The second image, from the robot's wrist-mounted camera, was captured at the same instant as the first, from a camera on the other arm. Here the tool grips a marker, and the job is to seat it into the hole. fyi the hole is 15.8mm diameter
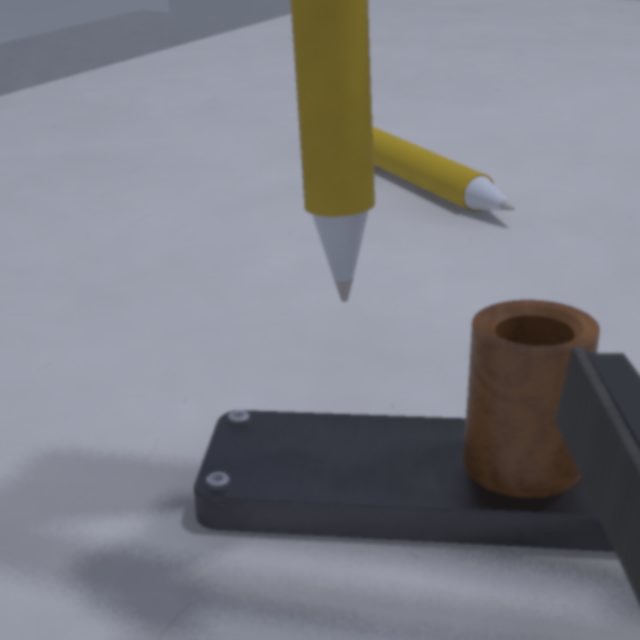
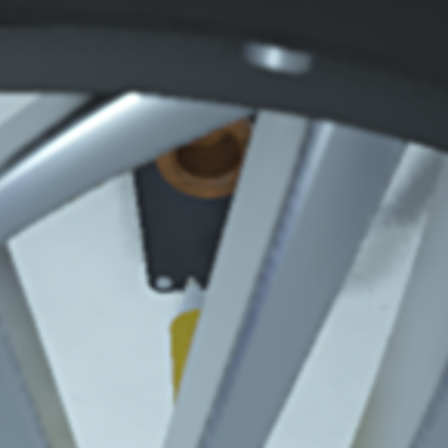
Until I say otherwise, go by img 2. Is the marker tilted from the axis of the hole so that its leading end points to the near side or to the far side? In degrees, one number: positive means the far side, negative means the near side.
-2

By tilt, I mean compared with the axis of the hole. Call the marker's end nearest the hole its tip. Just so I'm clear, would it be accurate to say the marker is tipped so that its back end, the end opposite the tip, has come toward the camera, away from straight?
No

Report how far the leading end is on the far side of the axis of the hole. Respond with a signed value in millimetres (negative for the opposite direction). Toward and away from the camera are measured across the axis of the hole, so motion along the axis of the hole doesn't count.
38

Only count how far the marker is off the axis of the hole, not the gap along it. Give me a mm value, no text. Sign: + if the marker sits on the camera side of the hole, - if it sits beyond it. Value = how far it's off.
-38
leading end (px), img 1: (344, 300)
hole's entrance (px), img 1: (535, 325)
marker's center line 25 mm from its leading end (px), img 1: (338, 185)
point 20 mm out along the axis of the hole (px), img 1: (544, 230)
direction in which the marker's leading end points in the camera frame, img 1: [0.09, 0.88, 0.47]
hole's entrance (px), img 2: (209, 156)
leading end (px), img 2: (192, 280)
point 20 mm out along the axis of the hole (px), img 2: (219, 193)
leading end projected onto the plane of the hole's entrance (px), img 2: (191, 277)
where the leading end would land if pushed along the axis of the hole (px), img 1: (344, 307)

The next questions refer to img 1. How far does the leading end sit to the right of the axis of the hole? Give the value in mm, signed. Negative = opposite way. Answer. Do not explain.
-39

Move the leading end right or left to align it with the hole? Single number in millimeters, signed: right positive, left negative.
39
